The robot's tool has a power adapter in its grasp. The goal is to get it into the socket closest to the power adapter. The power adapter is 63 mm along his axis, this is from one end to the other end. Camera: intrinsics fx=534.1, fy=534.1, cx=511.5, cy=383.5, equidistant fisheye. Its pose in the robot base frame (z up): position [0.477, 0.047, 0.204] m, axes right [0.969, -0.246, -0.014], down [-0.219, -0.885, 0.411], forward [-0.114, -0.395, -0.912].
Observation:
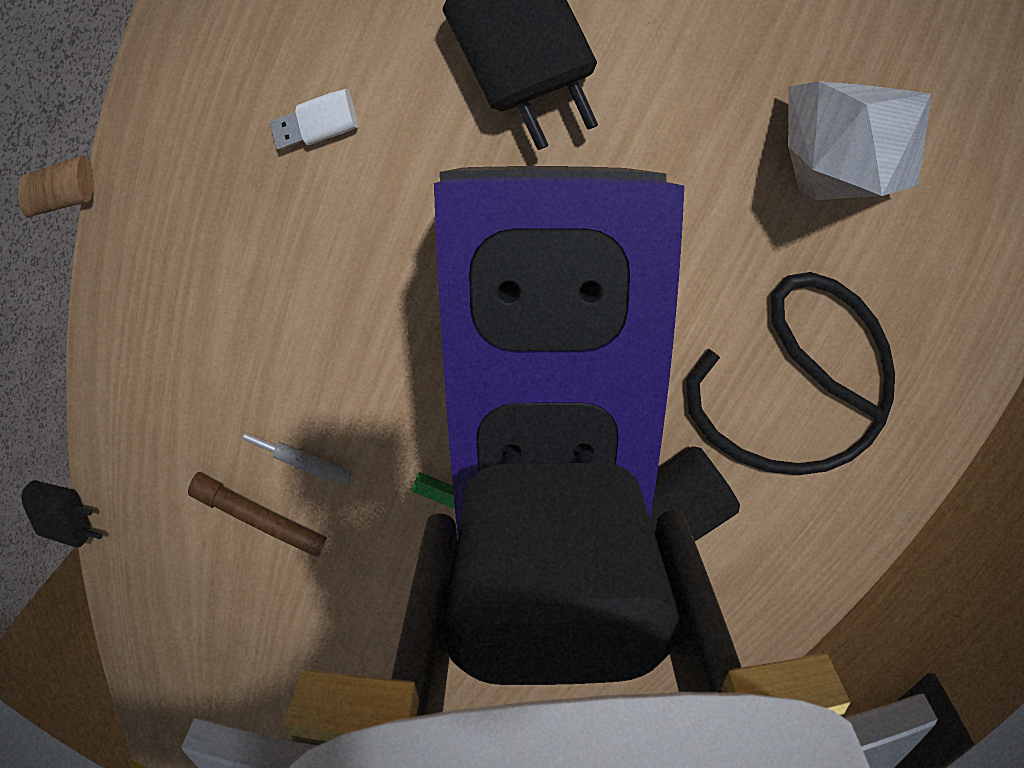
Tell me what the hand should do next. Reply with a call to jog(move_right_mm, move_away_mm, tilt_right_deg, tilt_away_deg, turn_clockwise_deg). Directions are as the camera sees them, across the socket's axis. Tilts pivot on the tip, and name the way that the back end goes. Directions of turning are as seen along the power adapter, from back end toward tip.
jog(-0.2, -0.4, 0, 0, 0)
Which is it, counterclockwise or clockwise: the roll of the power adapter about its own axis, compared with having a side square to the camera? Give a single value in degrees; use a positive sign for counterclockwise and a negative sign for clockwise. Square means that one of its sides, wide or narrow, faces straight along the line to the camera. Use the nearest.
-5
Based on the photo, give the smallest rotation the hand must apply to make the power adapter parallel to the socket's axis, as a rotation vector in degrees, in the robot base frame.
[0, 0, 0]
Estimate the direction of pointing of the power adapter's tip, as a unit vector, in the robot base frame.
[0.00, 0.00, -1.00]
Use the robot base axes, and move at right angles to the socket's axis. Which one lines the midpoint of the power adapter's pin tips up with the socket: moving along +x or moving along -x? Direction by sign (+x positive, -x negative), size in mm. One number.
-0.2
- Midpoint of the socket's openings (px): (547, 453)
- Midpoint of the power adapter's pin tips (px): (548, 456)
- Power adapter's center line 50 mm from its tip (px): (559, 599)
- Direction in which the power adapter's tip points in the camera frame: [0.01, -0.41, 0.91]
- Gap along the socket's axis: 1.1 mm
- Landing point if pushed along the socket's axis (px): (548, 454)
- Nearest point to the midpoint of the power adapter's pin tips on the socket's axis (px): (547, 455)
